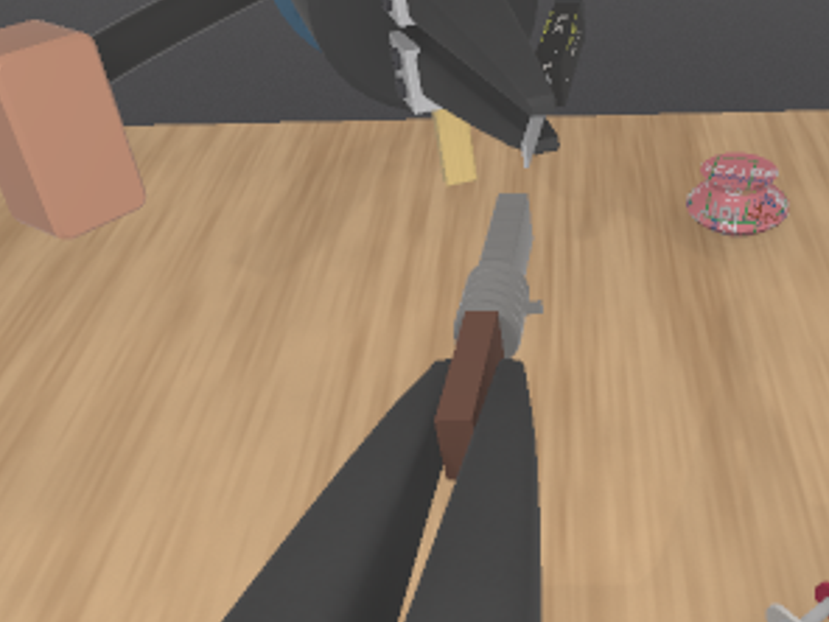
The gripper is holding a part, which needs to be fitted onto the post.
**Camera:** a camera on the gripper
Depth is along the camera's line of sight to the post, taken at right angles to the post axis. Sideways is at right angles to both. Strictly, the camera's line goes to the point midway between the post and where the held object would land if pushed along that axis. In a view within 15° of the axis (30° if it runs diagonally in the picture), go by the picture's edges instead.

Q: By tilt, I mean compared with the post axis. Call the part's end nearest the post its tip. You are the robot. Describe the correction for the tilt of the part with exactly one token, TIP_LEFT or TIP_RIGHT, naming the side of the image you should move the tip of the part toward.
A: TIP_RIGHT

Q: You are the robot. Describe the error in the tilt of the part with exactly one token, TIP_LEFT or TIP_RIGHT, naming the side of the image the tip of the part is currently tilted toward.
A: TIP_LEFT

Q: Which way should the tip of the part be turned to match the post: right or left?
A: Right

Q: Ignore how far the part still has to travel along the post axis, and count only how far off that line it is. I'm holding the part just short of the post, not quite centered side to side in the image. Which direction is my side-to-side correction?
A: Leftward.

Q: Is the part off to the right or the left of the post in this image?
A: The right

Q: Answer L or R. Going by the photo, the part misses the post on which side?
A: R
